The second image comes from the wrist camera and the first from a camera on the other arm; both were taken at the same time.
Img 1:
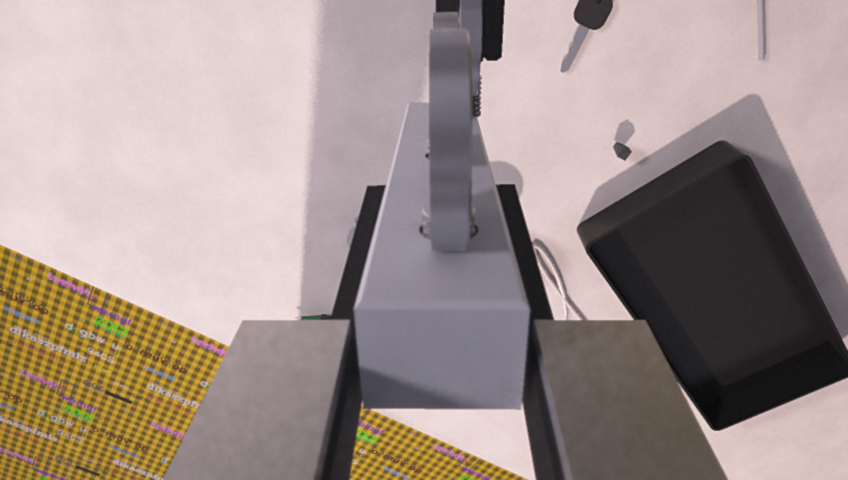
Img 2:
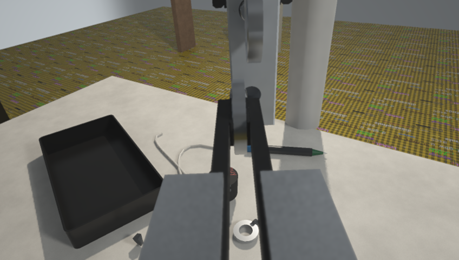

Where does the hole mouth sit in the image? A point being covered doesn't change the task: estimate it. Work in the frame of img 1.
[444, 115]

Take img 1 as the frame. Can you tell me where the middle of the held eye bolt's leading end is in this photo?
[466, 115]

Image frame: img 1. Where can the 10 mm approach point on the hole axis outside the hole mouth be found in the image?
[444, 77]

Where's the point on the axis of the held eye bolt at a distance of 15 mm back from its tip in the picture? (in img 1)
[467, 57]

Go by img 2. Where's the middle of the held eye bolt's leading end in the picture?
[238, 92]

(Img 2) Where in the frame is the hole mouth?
[251, 94]

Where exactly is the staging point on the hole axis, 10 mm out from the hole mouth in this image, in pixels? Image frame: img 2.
[252, 106]

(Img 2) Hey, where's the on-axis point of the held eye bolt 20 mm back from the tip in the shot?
[239, 116]

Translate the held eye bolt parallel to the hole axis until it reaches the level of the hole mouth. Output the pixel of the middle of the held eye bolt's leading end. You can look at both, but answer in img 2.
[238, 92]

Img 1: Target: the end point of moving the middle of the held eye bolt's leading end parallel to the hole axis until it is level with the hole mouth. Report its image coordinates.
[466, 116]

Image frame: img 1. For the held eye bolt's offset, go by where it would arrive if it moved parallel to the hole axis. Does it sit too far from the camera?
No.

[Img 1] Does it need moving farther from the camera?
Yes.

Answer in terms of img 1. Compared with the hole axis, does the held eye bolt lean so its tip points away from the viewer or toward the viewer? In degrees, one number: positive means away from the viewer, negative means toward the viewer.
0

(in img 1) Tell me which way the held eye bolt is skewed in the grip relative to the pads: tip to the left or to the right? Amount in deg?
0°

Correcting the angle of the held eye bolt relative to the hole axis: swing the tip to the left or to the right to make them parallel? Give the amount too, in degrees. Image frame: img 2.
0°
